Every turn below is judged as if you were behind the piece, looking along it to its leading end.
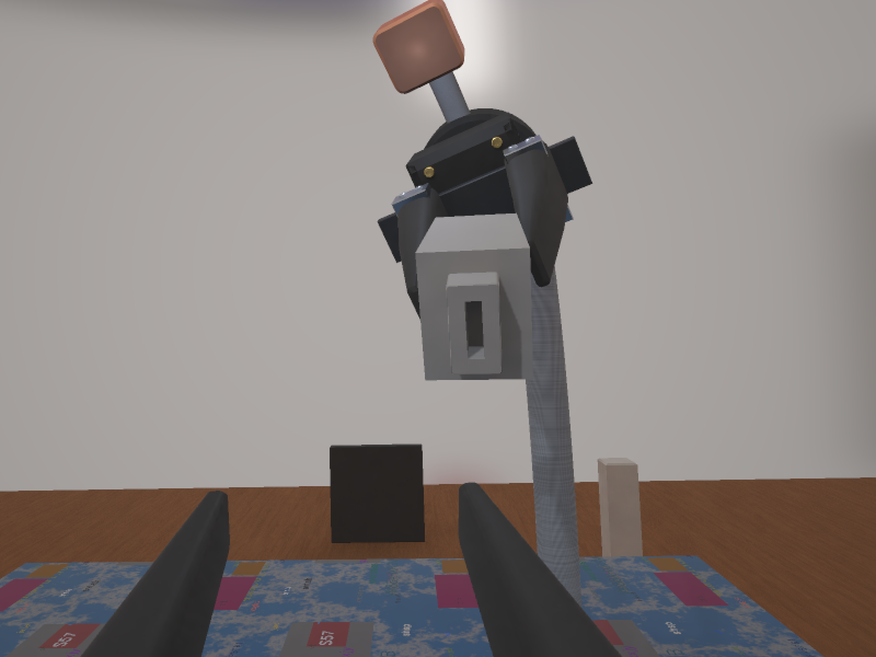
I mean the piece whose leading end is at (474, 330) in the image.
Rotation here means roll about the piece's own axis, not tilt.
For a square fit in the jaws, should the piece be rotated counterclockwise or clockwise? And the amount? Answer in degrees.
20° clockwise
